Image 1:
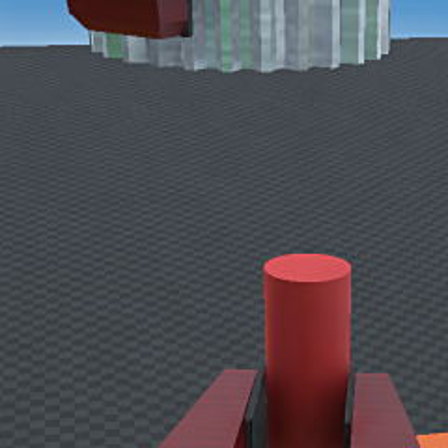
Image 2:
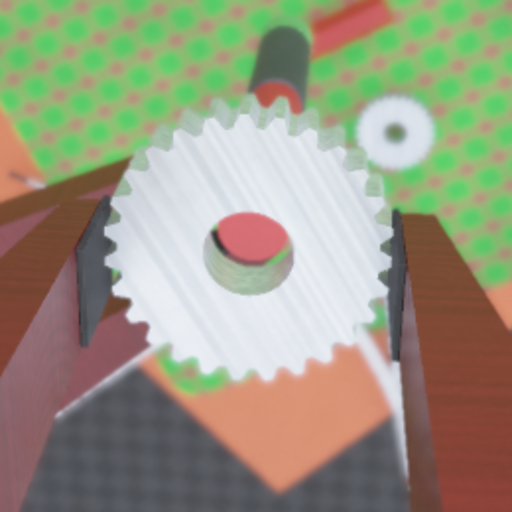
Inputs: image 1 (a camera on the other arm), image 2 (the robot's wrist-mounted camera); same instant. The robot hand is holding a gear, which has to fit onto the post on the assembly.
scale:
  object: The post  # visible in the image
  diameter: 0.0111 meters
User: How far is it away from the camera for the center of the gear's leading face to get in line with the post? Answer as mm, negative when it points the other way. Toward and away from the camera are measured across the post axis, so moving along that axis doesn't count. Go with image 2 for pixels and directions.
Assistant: 10.9

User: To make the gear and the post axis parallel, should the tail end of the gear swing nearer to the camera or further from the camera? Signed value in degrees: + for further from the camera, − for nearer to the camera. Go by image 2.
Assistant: 0
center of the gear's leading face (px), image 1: (241, 45)
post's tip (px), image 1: (307, 267)
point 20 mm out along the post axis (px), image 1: (307, 105)
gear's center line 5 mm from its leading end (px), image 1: (240, 2)
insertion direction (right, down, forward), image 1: [-0.03, 0.88, 0.47]
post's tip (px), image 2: (253, 227)
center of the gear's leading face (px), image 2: (253, 227)
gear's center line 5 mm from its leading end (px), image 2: (250, 242)
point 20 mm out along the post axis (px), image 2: (243, 282)
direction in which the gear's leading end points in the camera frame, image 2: [0.04, -0.41, 0.91]
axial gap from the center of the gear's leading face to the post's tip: 25.6 mm
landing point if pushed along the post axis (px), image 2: (264, 161)
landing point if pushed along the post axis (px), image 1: (247, 248)

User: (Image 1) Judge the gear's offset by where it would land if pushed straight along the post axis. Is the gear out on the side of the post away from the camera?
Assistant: Yes

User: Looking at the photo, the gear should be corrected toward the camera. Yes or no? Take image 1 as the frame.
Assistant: Yes
